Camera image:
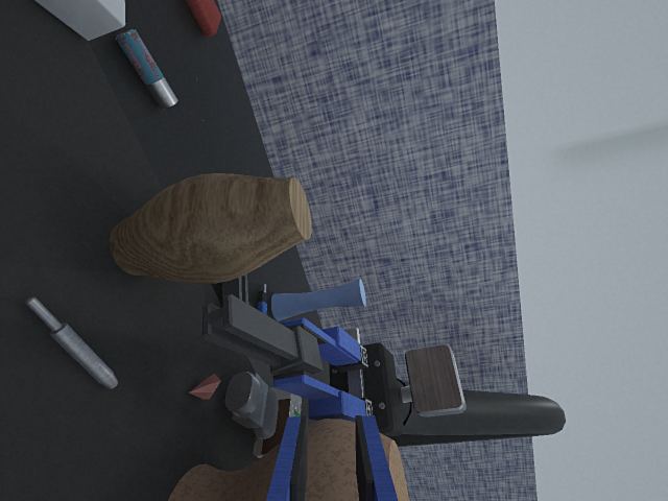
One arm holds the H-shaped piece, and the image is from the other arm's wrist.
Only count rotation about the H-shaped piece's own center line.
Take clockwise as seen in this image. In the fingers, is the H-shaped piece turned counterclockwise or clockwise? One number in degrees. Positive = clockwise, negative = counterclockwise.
-10

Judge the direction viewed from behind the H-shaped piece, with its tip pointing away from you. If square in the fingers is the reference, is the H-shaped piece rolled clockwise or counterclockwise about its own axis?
clockwise

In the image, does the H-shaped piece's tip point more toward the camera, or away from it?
toward

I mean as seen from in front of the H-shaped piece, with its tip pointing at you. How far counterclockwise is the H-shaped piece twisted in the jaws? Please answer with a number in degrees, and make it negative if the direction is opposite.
10

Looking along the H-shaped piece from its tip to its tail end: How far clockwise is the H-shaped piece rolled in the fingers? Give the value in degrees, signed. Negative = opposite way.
-10
